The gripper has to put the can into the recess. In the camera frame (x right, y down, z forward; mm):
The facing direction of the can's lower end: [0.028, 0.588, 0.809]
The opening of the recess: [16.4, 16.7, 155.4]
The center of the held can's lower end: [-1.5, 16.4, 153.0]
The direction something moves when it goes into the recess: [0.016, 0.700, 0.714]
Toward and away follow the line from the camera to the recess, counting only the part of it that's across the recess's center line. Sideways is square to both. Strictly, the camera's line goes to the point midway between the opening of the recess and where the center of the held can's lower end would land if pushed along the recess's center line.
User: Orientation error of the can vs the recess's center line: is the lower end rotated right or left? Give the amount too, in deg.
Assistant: 0 degrees
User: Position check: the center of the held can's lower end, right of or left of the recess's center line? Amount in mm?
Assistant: 18 mm left
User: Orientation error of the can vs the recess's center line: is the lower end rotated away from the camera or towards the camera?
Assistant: Away
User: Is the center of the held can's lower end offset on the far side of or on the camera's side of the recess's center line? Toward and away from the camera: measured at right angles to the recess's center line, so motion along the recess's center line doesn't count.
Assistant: Camera's side
